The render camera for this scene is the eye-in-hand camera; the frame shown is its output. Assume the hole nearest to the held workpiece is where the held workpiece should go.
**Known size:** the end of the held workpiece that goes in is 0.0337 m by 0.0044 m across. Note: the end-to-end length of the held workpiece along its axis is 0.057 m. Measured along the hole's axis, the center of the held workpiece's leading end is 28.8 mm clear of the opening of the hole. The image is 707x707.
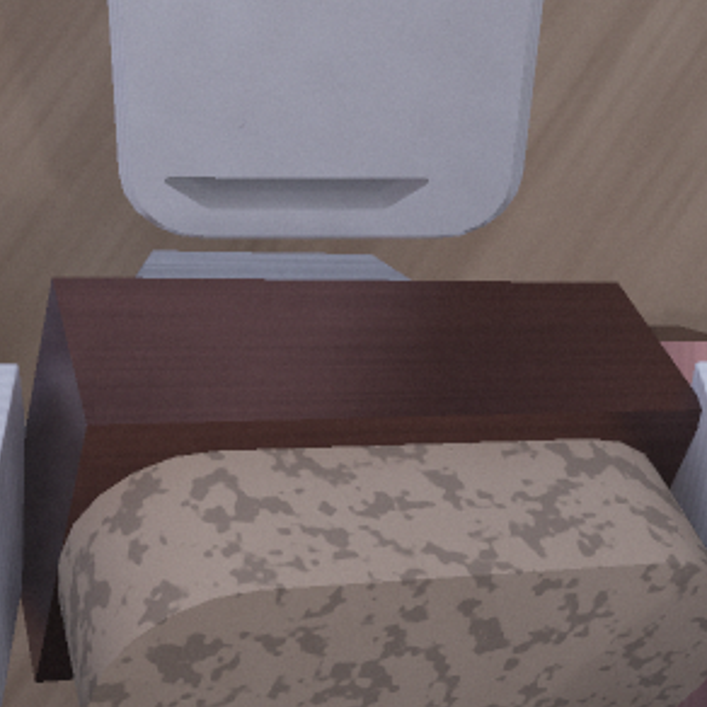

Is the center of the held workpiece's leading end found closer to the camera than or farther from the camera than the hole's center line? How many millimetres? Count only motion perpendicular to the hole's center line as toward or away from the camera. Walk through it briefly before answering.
Tip at x=262, y=264, hole at x=296, y=193
Gap along the axis ≈ 28.8 mm
Pushed straight in, it lands at x=262, y=125
Its miss has a component of 67.8 px closer to the camera
Scale that way ≈ 6.43 px/mm
Offset = 67.8 / 6.43 = 10.5 mm
=> closer, 10.5 mm
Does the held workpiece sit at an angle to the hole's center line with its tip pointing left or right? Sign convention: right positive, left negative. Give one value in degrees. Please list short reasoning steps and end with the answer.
Tip at x=262, y=264
50 mm back along its center line: x=406, y=614
If it were straight, that would be at x=259, y=624
The difference has a component of 147.7 px right
At about 11.67 px/mm, that's 147.7 / 11.67 = 12.7 mm
Its rear end leans asin(12.7 / 50) = 15° that way, so its tip points left
=> -15
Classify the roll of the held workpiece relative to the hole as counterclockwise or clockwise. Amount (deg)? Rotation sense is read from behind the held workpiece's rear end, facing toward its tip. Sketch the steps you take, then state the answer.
Across its tip, its midline runs from x=154, y=263 to x=364, y=266
Matched to the hole, that would run from x=152, y=282 to x=367, y=247
So it's rolled about 12° clockwise
=> clockwise, 12°
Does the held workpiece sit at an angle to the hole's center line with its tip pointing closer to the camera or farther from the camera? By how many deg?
closer, 1°
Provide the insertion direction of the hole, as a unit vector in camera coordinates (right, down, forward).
[-0.03, -0.56, 0.83]
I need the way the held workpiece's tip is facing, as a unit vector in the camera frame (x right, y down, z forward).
[-0.28, -0.55, 0.78]
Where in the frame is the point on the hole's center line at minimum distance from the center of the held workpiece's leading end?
x=300, y=336
